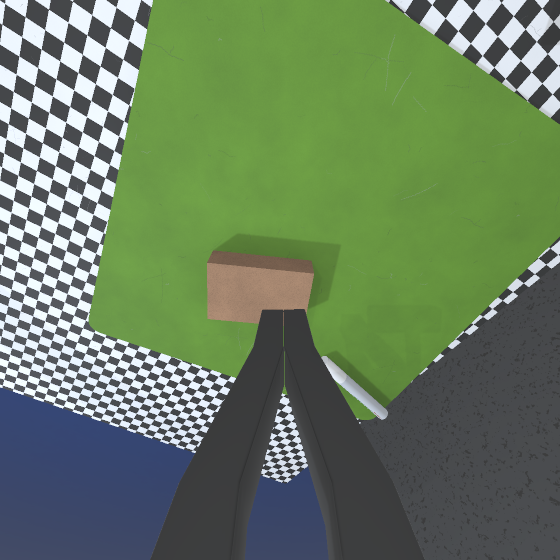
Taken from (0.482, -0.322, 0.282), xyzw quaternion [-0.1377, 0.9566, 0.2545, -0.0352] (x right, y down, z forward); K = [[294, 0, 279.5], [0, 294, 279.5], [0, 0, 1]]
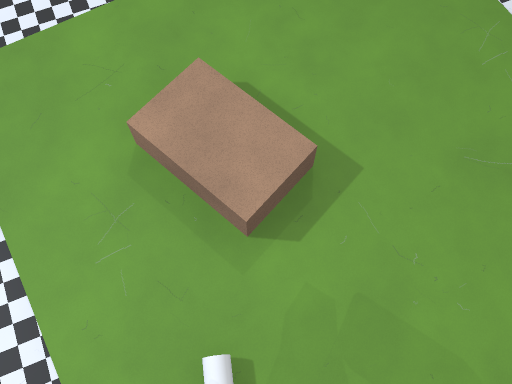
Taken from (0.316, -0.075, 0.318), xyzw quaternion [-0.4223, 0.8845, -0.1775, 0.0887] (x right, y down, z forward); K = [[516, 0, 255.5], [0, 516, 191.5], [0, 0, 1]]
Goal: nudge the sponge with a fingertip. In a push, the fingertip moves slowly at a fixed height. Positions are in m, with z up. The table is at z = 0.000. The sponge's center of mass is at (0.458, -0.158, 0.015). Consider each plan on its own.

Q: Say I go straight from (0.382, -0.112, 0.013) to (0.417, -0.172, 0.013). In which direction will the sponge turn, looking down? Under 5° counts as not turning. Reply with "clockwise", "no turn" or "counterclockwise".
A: counterclockwise

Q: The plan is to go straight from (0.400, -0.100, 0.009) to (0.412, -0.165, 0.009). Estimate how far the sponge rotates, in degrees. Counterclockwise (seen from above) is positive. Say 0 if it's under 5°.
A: 31

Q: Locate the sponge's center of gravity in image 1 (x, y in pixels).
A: (259, 289)

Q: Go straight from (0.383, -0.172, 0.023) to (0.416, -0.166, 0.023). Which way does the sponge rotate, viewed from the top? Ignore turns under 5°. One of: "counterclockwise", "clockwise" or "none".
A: none

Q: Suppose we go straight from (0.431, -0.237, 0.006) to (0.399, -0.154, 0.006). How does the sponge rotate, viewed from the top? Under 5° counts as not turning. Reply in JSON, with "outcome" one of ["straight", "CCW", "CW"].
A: {"outcome": "CW"}

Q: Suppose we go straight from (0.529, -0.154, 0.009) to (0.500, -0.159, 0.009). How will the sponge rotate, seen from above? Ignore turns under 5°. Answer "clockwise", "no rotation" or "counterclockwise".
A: no rotation
